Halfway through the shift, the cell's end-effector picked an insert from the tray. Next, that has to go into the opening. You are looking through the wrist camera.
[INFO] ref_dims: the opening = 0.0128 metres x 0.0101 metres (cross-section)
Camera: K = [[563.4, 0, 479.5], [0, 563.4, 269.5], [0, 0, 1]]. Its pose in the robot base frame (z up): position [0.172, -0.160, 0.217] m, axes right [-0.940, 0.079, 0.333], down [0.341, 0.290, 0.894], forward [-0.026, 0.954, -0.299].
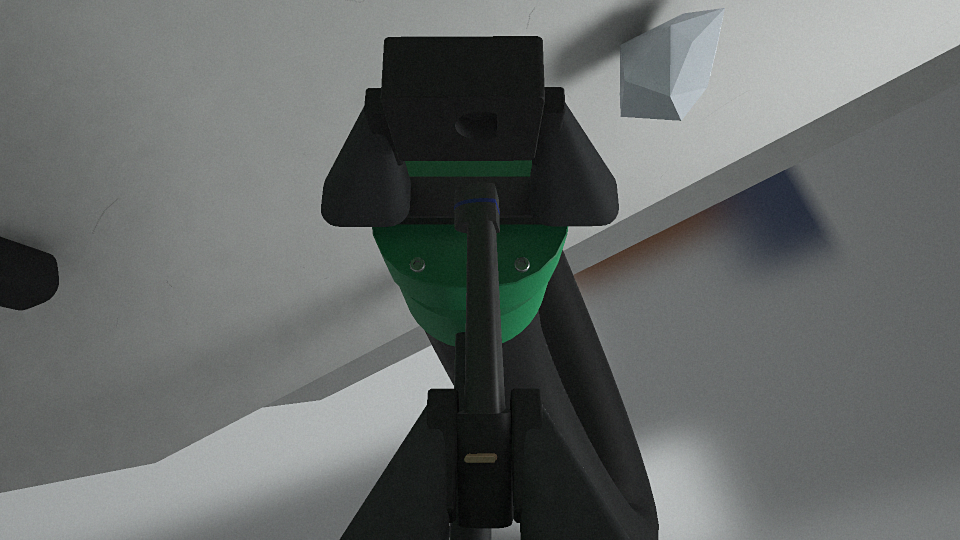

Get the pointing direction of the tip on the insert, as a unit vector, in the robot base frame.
[-0.32, -0.11, -0.94]
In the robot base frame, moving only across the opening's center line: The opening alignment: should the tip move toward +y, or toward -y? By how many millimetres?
+y, 1.5 mm
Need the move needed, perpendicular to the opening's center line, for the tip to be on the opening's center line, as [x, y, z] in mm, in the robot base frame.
[0.1, 1.5, 0.0]
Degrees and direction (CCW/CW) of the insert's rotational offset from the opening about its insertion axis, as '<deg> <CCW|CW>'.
6 CCW
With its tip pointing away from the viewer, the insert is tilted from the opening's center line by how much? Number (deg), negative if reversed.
-6
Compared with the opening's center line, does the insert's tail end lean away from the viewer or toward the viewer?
away
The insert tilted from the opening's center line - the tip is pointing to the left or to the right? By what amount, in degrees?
left, 1°
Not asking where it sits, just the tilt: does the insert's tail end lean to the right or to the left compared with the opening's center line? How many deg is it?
right, 1°
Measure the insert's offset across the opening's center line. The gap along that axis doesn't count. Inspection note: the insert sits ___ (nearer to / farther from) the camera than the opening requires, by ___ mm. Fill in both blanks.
Nearer to, 1.5 mm
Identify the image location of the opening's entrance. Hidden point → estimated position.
(481, 126)
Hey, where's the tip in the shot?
(481, 191)
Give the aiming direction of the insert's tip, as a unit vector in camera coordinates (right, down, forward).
[-0.02, -0.98, 0.18]
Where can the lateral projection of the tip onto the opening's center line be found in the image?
(481, 194)
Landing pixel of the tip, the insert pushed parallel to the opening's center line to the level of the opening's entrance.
(481, 122)
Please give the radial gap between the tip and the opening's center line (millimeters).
1.5 mm
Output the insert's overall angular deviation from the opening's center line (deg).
7°
